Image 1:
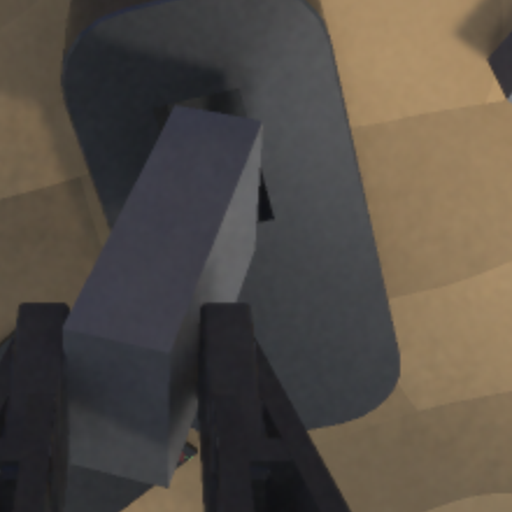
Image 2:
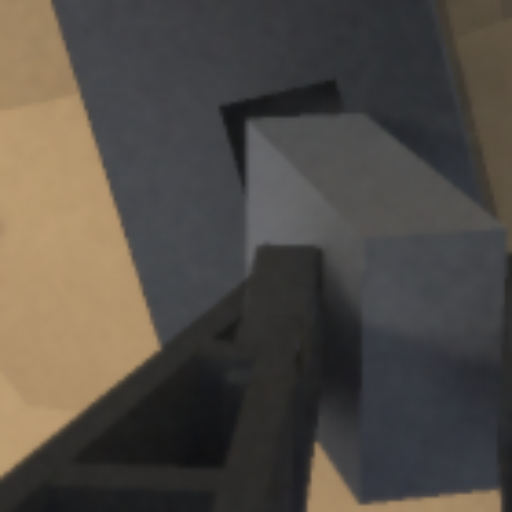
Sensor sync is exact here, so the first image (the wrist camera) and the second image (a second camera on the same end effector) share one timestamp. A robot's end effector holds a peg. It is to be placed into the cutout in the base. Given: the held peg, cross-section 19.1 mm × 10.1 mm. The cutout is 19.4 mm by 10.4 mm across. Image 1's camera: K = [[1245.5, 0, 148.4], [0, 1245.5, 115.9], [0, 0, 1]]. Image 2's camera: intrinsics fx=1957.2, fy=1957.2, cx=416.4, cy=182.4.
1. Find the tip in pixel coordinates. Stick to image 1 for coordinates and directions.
(216, 179)
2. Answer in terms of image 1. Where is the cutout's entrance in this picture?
(215, 165)
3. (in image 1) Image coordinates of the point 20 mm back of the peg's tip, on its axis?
(166, 296)
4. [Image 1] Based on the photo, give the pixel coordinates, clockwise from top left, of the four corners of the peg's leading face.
(175, 105), (263, 120), (254, 249), (173, 232)
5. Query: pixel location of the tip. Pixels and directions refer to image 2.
(304, 225)
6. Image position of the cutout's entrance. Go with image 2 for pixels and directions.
(305, 195)
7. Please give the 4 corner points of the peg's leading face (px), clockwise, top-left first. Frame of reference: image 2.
(245, 118), (363, 113), (359, 327), (246, 336)
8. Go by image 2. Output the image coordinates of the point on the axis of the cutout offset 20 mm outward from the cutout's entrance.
(289, 284)
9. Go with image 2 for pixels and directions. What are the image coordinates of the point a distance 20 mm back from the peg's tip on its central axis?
(368, 296)
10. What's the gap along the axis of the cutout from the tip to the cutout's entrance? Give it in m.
0.0045 m
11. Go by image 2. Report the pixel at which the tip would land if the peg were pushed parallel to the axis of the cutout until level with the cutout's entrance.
(307, 207)
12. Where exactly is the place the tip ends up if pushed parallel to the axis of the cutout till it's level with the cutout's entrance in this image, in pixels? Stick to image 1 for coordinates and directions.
(214, 158)
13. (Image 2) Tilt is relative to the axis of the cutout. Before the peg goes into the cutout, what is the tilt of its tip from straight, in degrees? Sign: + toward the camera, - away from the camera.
-8.0°
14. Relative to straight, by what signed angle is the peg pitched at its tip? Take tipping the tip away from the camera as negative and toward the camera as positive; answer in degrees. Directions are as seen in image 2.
-8.0°
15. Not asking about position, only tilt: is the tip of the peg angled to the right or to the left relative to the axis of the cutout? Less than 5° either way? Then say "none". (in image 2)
left
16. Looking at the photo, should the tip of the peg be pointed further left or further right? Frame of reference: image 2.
It should be pointed further right.
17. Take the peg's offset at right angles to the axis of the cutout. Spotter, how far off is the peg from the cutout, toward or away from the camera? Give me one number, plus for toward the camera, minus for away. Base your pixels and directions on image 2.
-1.0 mm
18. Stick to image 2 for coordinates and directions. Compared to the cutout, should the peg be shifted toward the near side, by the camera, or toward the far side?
Toward the near side, 1.0 mm.
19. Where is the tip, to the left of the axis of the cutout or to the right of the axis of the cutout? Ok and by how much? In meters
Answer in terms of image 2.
right, 0.0003 m
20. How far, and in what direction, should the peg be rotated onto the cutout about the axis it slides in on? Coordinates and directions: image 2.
15.6 degrees counterclockwise
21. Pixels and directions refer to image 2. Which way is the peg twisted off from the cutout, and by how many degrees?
Clockwise, 15.6°
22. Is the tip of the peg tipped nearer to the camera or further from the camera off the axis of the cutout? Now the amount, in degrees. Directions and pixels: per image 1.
nearer, 3.1°
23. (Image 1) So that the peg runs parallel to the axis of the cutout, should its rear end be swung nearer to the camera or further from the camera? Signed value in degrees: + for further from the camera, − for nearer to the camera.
-3.1
